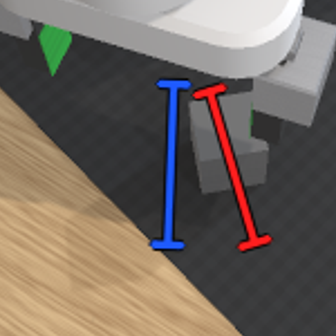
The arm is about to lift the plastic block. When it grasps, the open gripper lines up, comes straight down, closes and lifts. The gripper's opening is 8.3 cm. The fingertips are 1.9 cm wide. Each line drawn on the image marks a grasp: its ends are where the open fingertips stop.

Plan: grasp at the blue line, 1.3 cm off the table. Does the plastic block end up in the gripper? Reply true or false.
false
